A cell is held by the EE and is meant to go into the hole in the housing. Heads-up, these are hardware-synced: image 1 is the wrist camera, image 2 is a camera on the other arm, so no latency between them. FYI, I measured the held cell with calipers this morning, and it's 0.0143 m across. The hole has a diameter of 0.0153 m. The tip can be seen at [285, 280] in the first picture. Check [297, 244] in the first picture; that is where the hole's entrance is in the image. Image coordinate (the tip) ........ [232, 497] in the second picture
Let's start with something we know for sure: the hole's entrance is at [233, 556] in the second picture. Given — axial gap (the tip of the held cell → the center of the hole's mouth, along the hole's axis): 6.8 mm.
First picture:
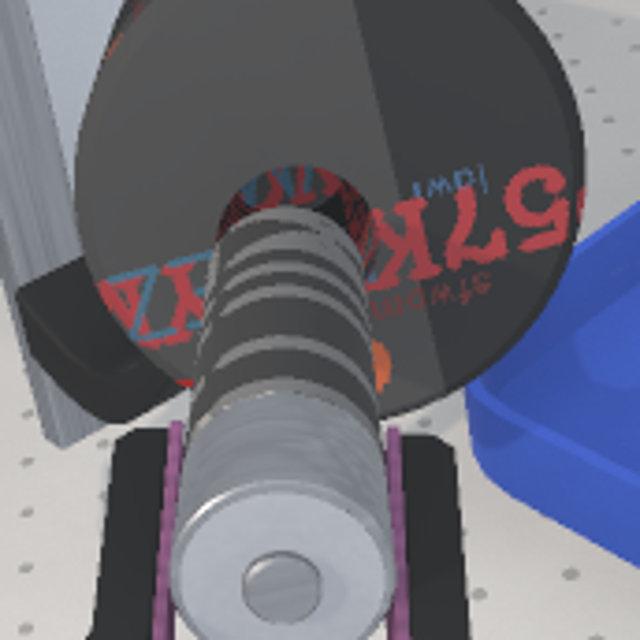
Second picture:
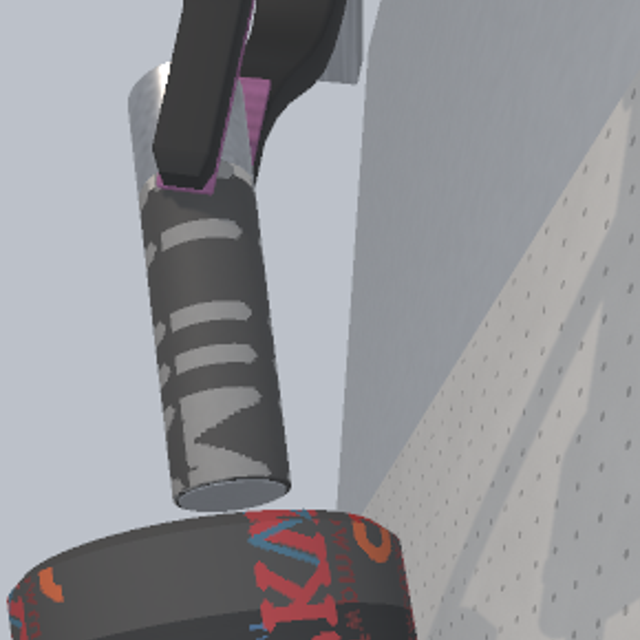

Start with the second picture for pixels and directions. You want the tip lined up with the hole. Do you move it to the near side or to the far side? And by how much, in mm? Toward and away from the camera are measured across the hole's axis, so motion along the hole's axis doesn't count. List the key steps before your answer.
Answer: The second picture: tip at [232, 497], hole at [233, 556]
The first picture: tip at [285, 280], hole at [297, 244]
Let g be the gap along the axis, d the offset away from the second picture's camera, and s the offset to the right in the second picture
s ≈ 1.0 mm
In the second picture it looks 7.0 mm out along the axis: 0.97 g - 0.24 d = 7.0
In the first picture it looks -1.4 mm across the axis (right is positive): 1.0 d - 0.04 s = -1.4
Solving: g = 6.9 mm, d = -1.4 mm
Final answer: 1.4 mm to the far side
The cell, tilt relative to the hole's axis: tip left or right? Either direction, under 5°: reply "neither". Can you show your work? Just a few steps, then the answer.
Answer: Tip at [232, 497]
30 mm back along its center line: [203, 256]
If it were straight, that would be at [195, 262]
The difference has a component of 9.0 px right
At about 8.19 px/mm, that's 9.0 / 8.19 = 1.1 mm
Its tail end leans asin(1.1 / 30) = 2° that way, so its tip points left
Final answer: neither
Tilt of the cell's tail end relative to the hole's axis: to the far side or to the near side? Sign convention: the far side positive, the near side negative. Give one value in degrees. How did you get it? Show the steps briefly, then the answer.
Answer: Tip at [232, 497]
30 mm back along its center line: [203, 256]
If it were straight, that would be at [195, 262]
The difference has a component of 5.7 px to the near side
At about 4.59 px/mm, that's 5.7 / 4.59 = 1.2 mm
Its tail end leans asin(1.2 / 30) = 2° that way, so its tip points to the far side
Final answer: -2
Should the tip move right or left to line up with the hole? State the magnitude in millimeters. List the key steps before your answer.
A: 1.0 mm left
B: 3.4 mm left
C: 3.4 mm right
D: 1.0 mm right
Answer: Tip at [232, 497], hole at [233, 556]
Gap along the axis ≈ 6.8 mm
Pushed straight in, it lands at [241, 552]
Its miss has a component of 8.2 px right
Scale that way ≈ 8.36 px/mm
Offset = 8.2 / 8.36 = 1.0 mm
Final answer: A
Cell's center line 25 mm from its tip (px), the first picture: [284, 403]
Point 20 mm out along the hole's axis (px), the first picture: [307, 321]
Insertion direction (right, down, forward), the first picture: [-0.02, -0.44, 0.90]
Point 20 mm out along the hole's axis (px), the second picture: [208, 398]
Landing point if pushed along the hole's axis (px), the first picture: [283, 255]
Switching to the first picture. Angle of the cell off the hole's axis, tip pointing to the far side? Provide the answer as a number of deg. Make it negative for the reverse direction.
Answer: -2
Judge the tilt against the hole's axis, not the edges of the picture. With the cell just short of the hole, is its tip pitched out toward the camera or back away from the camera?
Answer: Out toward the camera
